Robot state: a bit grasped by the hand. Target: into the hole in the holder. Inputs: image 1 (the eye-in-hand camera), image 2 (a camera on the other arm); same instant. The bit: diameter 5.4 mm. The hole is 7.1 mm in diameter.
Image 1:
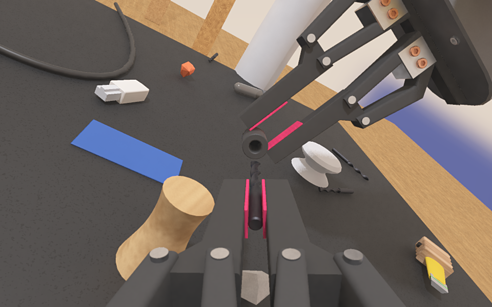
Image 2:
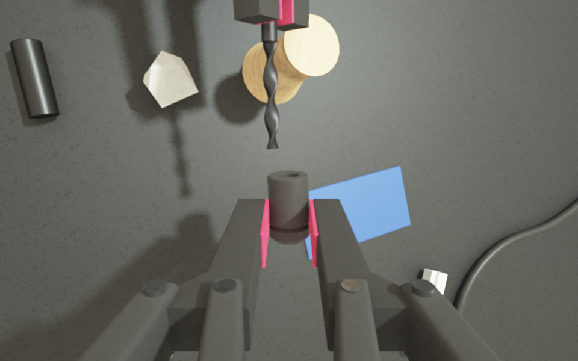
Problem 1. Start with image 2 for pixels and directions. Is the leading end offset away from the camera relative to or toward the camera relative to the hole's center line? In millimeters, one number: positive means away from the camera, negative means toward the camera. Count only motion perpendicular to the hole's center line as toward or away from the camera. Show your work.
Image 2: leading end at [272, 148], hole at [288, 174]
Image 1: leading end at [255, 163], hole at [255, 146]
Let g be the gap along the axis, d the offset away from image 2's camera, and s the offset to the right in image 2
s ≈ -5.2 mm
In image 2 it looks 9.5 mm out along the axis: 0.97 g + 0.23 d = 9.5
In image 1 it looks -1.4 mm across the axis (right is positive): -0.88 d - 0.48 s = -1.4
Solving: g = 8.7 mm, d = 4.4 mm
Final answer: 4.4

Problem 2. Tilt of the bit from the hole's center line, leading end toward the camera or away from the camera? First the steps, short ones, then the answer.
If it were straight, the bit would be seen about 81° from end-on
It's seen about 84° from end-on
Its back end leans 84 - 81 = 3° away from the camera, so its leading end points toward the camera
Final answer: toward
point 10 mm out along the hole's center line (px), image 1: [256, 151]
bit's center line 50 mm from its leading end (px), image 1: [255, 205]
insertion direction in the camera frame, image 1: [-0.02, -0.27, 0.96]
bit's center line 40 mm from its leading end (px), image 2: [269, 29]
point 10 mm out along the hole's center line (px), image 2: [287, 146]
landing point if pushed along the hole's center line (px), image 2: [273, 172]
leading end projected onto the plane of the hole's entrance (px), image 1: [254, 158]
